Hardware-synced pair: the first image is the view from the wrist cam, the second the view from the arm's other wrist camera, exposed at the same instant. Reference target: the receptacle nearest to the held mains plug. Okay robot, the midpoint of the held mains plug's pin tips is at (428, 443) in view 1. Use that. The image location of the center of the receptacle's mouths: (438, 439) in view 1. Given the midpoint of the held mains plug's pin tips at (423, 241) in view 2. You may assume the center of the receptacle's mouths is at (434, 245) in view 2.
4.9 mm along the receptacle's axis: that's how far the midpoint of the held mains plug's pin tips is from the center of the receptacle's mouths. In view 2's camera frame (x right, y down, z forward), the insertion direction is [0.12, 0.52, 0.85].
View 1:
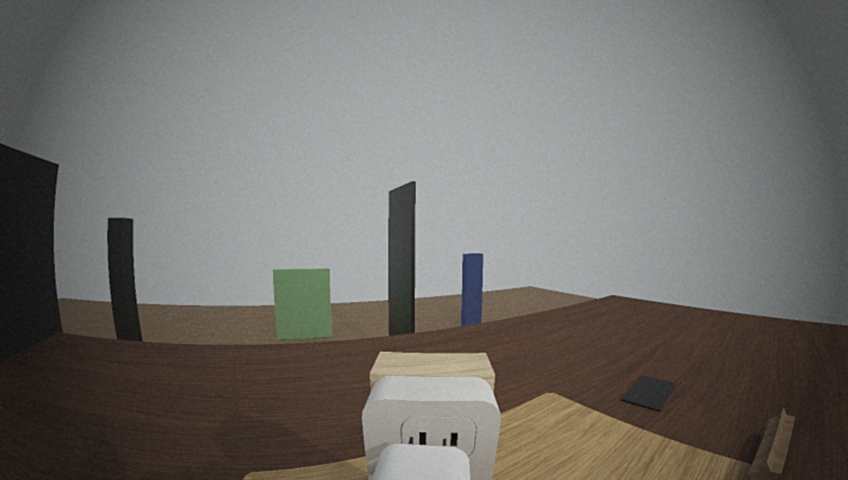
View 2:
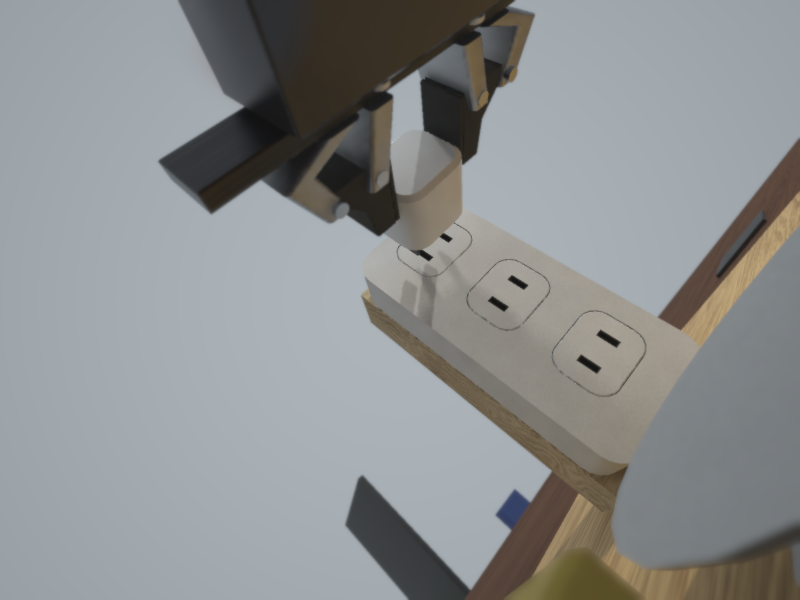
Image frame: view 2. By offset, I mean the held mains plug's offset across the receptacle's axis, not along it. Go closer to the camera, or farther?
Farther.

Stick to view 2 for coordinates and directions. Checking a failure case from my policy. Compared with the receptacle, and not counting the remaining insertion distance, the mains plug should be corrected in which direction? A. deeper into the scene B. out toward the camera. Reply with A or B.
A

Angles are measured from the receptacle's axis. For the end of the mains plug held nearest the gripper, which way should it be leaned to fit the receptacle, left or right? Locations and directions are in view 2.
right

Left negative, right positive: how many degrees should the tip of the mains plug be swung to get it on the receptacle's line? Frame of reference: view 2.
-2°

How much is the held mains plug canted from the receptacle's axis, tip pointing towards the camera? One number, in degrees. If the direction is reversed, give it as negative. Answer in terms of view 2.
-2
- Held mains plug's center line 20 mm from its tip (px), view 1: (423, 477)
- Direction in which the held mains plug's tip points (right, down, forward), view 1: [0.09, -0.02, 1.00]
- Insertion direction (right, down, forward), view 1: [0.04, -0.01, 1.00]
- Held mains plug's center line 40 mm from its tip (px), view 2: (412, 169)
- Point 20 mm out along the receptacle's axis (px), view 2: (431, 213)
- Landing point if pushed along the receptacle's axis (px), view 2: (424, 249)
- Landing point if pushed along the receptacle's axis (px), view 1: (428, 435)

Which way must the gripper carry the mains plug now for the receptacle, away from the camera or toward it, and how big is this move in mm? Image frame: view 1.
Away from the camera, 2 mm.

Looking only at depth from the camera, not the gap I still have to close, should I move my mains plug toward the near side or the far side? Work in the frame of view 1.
Toward the far side.
